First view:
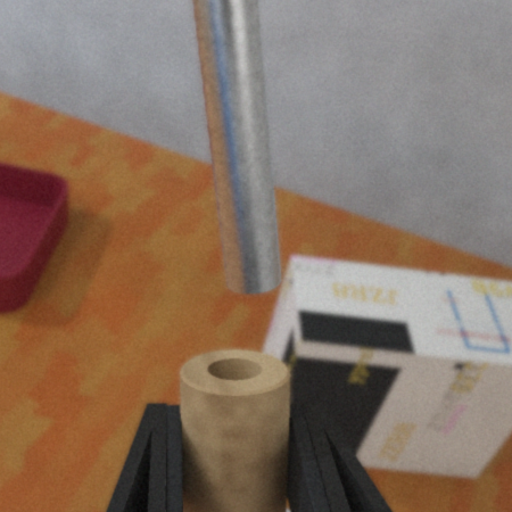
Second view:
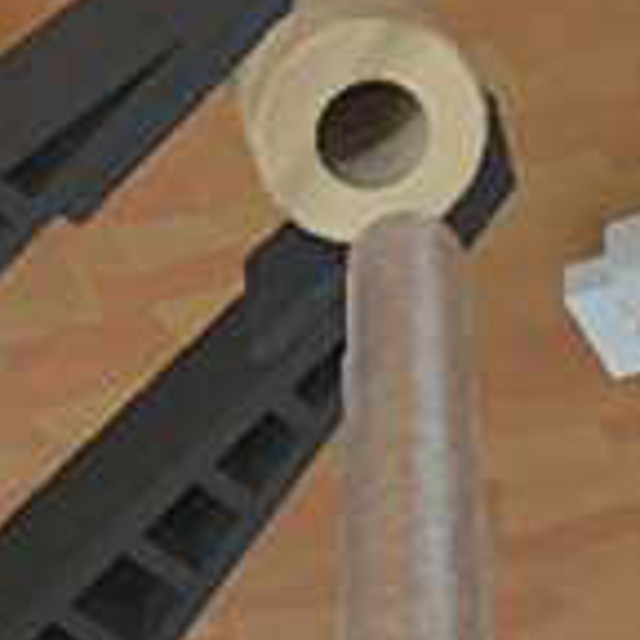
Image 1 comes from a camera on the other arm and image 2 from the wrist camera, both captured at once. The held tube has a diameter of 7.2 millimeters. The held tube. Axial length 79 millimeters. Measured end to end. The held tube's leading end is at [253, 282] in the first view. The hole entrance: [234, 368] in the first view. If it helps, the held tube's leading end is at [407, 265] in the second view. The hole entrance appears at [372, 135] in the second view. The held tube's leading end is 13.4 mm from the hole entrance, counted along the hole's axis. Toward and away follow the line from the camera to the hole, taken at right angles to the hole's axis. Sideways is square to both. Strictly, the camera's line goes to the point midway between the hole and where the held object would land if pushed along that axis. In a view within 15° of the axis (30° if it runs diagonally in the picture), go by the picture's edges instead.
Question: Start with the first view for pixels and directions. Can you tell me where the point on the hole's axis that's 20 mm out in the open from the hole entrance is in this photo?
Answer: [234, 228]
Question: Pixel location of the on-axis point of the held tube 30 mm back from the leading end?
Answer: [228, 37]
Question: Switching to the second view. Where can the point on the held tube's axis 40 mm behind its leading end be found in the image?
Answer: [414, 606]
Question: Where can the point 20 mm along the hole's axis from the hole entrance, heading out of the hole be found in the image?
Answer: [430, 253]
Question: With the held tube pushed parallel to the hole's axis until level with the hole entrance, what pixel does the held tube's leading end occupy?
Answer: [370, 186]
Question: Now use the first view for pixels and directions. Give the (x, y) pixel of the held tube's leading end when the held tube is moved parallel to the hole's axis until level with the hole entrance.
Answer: [253, 376]
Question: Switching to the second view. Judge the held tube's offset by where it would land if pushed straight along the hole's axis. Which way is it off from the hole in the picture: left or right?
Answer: Left
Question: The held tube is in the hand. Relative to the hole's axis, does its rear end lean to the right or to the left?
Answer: left
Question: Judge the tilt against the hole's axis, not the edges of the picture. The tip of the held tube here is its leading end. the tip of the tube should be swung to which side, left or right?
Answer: left
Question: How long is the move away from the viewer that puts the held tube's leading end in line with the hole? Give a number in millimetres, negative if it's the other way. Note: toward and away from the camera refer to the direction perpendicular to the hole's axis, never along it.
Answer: -3
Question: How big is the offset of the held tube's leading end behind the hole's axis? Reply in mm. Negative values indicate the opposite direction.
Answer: 3
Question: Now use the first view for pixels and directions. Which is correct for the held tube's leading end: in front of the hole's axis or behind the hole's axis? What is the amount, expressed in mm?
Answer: in front, 2 mm
